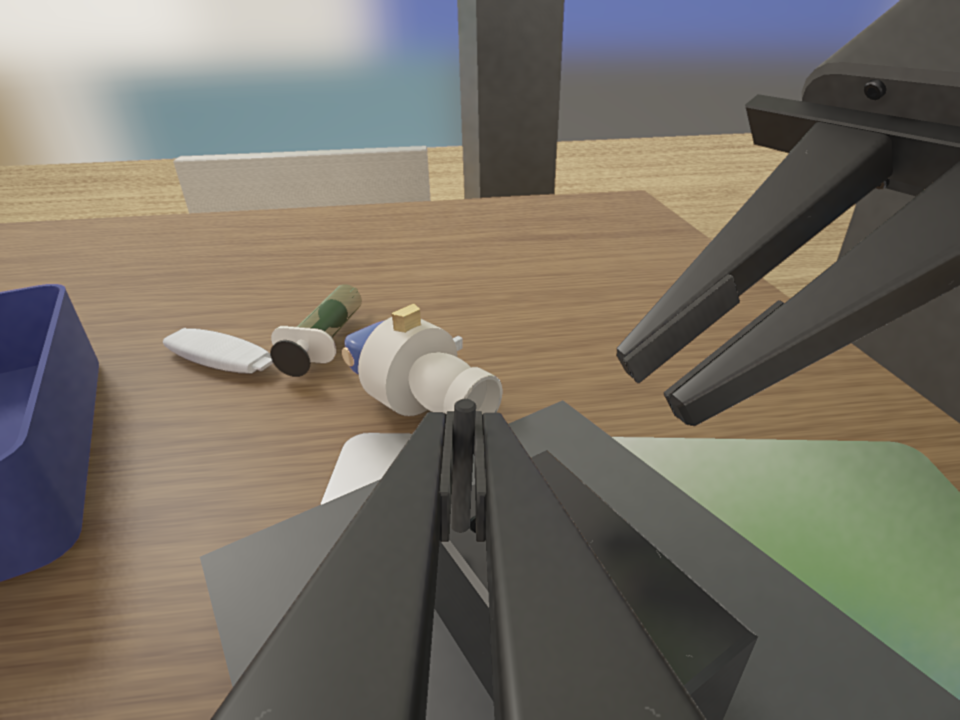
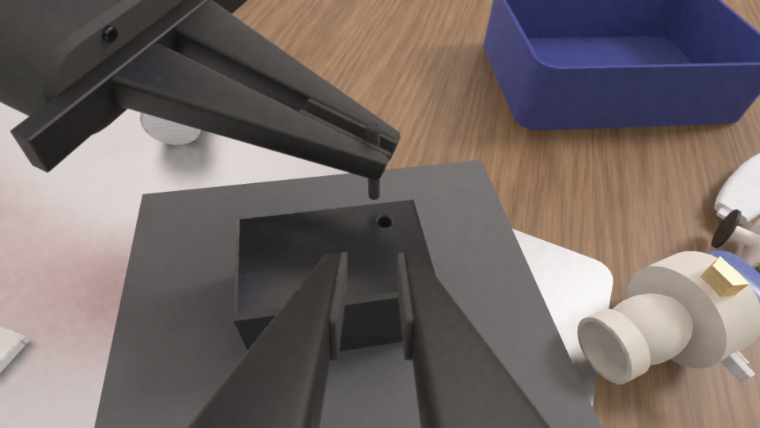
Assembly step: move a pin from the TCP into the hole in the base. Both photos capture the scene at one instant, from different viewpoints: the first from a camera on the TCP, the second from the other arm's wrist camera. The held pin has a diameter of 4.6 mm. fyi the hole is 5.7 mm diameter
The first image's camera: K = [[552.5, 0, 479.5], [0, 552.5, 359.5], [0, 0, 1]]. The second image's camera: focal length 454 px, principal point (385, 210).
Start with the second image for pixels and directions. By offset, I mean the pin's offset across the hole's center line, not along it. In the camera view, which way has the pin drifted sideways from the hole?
To the left
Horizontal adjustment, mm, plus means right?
4.6 mm
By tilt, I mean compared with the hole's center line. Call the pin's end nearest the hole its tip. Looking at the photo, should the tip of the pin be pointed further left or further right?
It should be pointed further left.
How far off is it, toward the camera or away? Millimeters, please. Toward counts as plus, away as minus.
-6.9 mm
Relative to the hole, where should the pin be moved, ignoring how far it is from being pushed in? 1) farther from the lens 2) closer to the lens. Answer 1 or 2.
2
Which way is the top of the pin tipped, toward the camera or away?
toward
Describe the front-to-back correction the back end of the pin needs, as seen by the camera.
Leaning away from the camera
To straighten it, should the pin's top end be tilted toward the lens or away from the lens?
Away from the lens, 4 degrees.
